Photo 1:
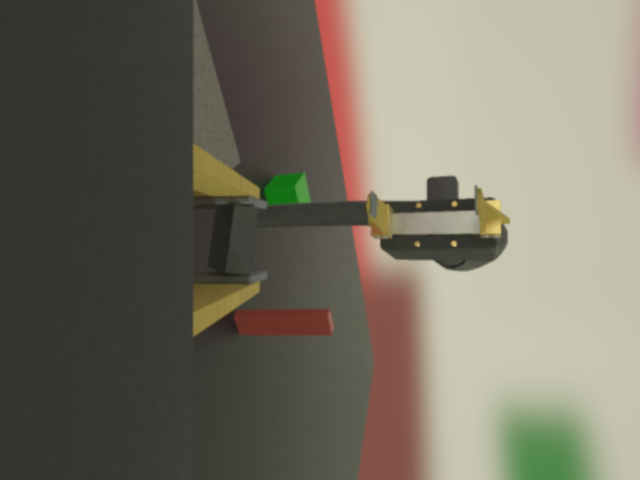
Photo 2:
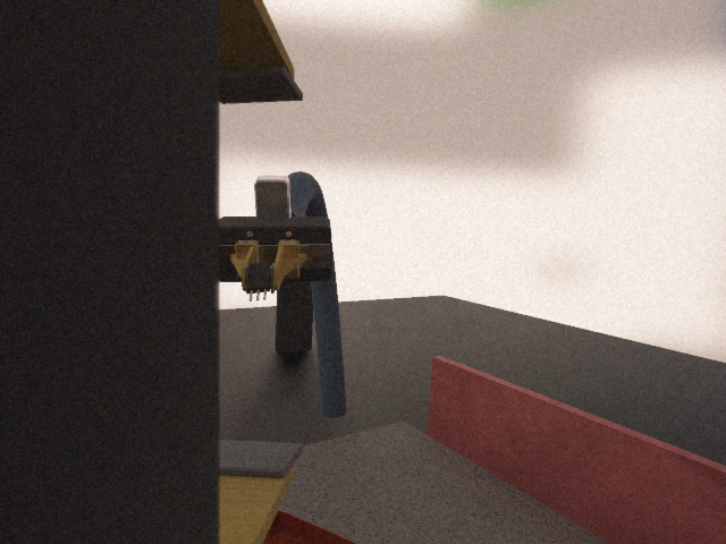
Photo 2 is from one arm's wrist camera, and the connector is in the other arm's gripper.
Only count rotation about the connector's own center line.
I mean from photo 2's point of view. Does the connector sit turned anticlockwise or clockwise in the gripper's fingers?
anticlockwise

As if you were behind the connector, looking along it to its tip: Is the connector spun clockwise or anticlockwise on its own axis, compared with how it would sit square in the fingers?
clockwise
